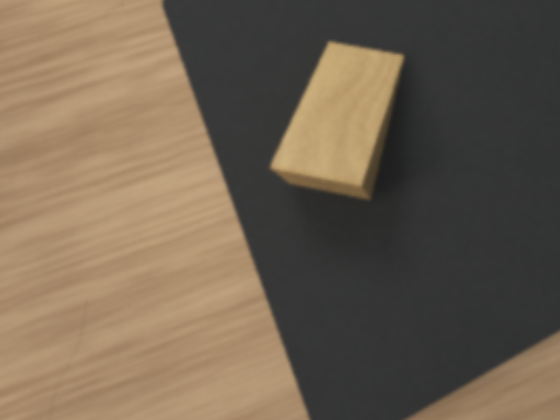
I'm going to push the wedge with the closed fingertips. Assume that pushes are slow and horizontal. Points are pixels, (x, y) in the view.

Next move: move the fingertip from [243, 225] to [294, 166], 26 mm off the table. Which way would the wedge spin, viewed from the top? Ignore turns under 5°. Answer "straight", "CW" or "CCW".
straight
